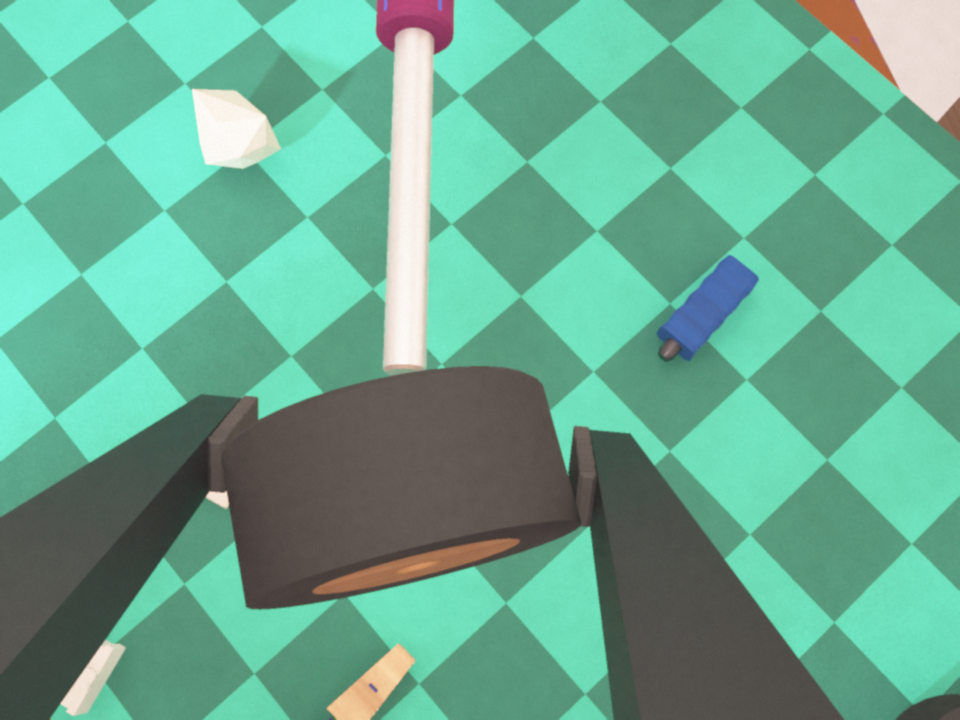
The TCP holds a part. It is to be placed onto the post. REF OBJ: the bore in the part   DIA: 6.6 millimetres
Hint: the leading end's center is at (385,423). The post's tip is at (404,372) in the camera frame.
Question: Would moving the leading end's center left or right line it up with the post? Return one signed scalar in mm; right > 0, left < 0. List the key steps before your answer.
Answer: Leading end at (385,423), post at (404,372)
Gap along the axis ≈ 9.1 mm
Pushed straight on, it lands at (388,357)
Its miss has a component of 16.9 px left
Scale that way ≈ 7.21 px/mm
Offset = 16.9 / 7.21 = 2.3 mm
So: 2.3
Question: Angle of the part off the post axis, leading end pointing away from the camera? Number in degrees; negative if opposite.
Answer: 3
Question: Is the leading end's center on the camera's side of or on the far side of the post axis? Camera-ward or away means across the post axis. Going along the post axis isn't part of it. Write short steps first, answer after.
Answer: Leading end at (385,423), post at (404,372)
Gap along the axis ≈ 9.1 mm
Pushed straight on, it lands at (388,357)
Its miss has a component of 15.0 px towards the camera
Scale that way ≈ 1.88 px/mm
Offset = 15.0 / 1.88 = 8.0 mm
So: camera's side
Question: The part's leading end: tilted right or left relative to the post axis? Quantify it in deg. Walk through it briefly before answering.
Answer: Leading end at (385,423)
10 mm back along its center line: (402,496)
If it were straight, that would be at (383,499)
The difference has a component of 18.9 px right
At about 7.76 px/mm, that's 18.9 / 7.76 = 2.4 mm
Its rear end leans asin(2.4 / 10) = 14° that way, so its leading end points left
So: left, 14°
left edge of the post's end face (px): (386,372)
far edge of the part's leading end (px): (387,458)
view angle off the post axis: 75°
